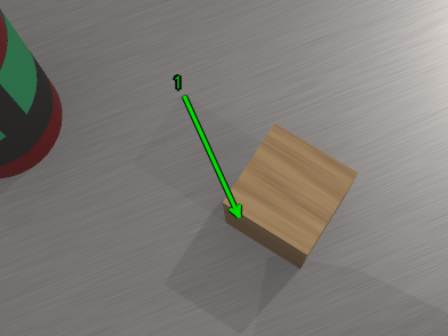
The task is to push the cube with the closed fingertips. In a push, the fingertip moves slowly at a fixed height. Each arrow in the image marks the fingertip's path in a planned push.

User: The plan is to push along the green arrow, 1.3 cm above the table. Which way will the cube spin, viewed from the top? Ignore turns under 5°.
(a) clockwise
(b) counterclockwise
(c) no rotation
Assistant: b
